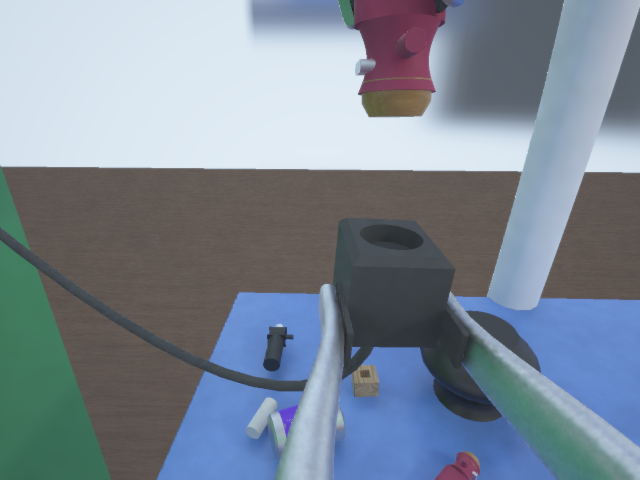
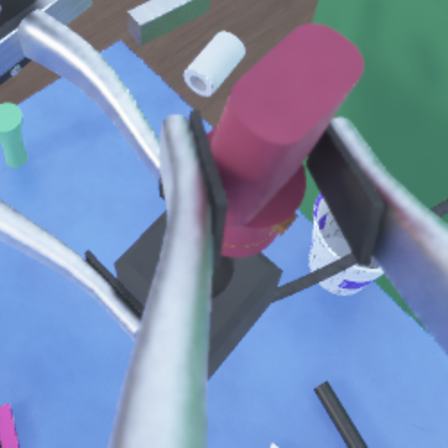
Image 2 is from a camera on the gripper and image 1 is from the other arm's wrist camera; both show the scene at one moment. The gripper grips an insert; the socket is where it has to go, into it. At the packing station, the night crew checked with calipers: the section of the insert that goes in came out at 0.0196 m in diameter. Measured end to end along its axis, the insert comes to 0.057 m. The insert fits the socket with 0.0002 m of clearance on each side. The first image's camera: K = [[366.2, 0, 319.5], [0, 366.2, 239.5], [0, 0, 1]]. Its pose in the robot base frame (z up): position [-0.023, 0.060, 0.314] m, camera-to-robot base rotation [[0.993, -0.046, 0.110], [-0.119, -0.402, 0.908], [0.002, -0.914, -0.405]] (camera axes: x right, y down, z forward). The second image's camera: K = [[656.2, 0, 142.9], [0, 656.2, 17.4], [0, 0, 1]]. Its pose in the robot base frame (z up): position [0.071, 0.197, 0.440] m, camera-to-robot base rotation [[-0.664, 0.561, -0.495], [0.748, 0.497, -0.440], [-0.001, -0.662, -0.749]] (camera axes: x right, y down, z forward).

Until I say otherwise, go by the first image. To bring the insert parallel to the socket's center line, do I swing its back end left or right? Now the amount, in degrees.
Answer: 6 degrees right
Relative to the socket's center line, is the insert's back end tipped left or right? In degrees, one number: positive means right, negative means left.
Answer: -6
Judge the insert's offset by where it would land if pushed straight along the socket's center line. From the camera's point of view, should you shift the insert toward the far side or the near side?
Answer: The near side
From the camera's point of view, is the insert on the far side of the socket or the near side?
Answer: The far side
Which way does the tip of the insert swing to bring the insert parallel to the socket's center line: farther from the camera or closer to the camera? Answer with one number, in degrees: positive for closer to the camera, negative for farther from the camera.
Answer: -6
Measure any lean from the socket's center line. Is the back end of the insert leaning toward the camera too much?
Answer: No
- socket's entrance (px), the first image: x=391, y=236
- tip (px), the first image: x=395, y=116
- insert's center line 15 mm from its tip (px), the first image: x=397, y=60
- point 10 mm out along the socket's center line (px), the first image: x=396, y=206
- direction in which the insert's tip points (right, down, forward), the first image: [0.02, 0.96, 0.29]
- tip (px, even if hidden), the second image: x=226, y=215
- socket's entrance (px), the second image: x=196, y=261
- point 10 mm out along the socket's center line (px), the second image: x=196, y=248
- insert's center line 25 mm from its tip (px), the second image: x=251, y=168
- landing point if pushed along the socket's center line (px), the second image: x=219, y=269
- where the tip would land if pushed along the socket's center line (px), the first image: x=378, y=228
